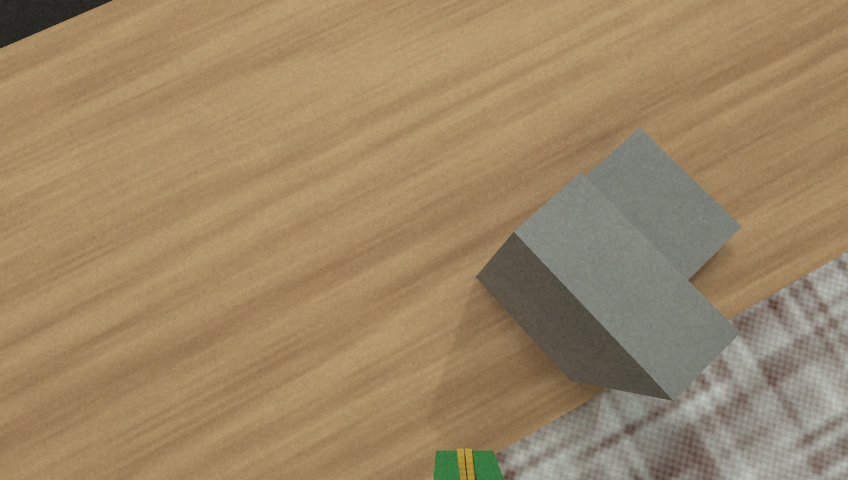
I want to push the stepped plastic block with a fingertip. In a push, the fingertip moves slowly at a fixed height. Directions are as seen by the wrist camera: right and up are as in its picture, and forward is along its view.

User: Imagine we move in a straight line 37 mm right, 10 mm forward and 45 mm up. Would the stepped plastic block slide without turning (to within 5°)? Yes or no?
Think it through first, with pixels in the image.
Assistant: The push goes from [462, 465] to [627, 239].
In the image, it goes mostly up.
The center of mass is at [594, 272]. Projected to the push's height, it's at [656, 246].
The push's line passes left of the center of mass.
Pushing up, left of the center of mass, turns it clockwise.
Answer: No
